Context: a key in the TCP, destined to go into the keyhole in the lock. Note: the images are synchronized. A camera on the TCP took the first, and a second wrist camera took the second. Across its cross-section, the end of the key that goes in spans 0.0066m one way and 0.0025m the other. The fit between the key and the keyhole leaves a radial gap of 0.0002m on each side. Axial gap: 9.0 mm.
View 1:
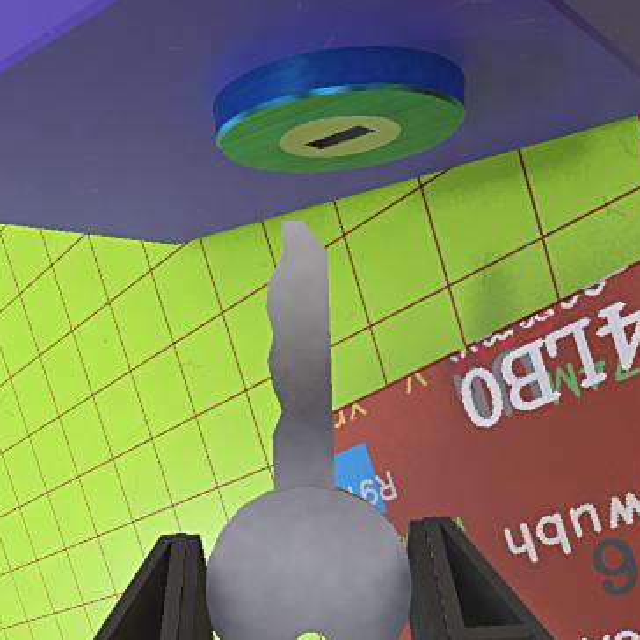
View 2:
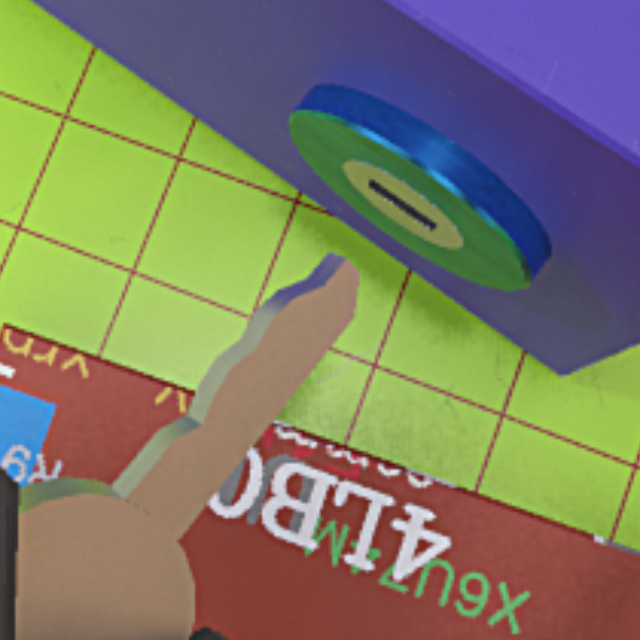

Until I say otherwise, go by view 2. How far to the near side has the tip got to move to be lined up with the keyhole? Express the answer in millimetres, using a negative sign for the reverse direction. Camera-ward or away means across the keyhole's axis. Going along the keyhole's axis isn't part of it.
-8.1

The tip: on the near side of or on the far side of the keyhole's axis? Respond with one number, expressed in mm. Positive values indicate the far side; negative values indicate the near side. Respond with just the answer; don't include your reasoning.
-8.1

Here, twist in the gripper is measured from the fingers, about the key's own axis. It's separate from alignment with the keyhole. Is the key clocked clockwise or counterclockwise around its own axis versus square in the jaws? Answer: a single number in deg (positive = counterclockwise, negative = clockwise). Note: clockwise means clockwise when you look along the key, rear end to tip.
0.0

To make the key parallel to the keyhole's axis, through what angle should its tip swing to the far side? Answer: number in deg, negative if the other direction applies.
-1.6

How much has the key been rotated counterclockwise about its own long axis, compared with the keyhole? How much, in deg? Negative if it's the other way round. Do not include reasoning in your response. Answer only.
-39.4

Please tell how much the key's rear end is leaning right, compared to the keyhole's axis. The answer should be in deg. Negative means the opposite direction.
-1.3

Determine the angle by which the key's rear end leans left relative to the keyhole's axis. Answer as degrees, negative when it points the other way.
1.3
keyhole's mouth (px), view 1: (339, 137)
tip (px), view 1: (292, 223)
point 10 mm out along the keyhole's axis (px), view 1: (345, 241)
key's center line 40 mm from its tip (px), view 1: (309, 609)
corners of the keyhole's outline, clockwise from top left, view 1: (304, 143), (359, 124), (375, 130), (321, 149)
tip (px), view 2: (344, 262)
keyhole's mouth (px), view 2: (402, 204)
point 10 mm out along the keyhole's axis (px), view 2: (335, 292)
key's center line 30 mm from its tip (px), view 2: (116, 549)
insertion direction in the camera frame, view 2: [0.62, -0.78, 0.10]
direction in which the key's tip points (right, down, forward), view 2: [0.64, -0.76, 0.12]
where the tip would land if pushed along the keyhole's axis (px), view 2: (408, 178)
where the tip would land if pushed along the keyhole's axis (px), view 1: (284, 123)
